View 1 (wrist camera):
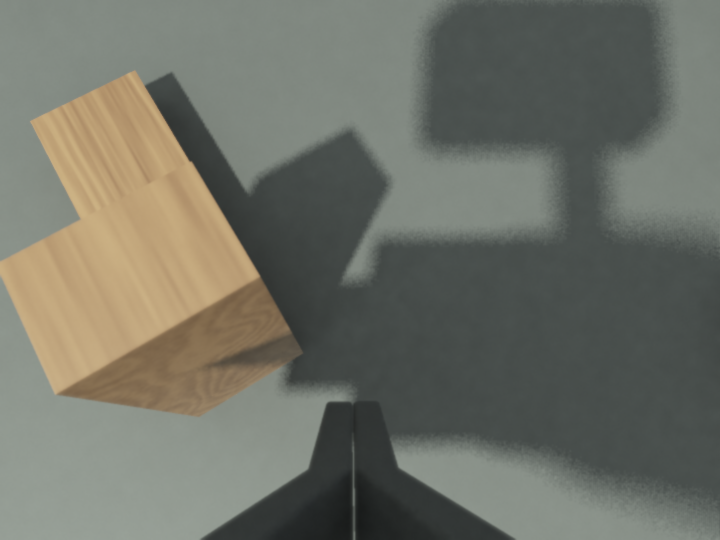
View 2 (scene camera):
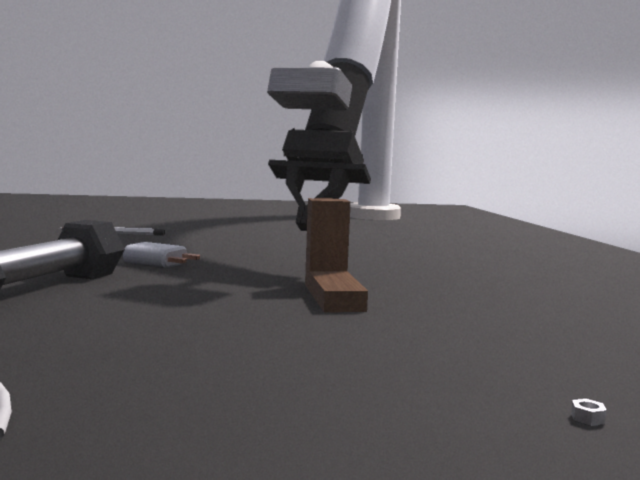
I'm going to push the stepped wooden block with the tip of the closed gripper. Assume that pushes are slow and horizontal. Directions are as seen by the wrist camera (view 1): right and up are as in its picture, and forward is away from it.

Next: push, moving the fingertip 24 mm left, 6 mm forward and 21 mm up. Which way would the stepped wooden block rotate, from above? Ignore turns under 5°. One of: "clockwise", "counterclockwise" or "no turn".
no turn

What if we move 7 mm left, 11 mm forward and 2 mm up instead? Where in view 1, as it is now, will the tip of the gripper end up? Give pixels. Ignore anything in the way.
[316, 413]

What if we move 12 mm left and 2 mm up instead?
[285, 426]

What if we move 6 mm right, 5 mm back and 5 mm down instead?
[387, 477]

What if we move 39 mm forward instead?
[355, 389]
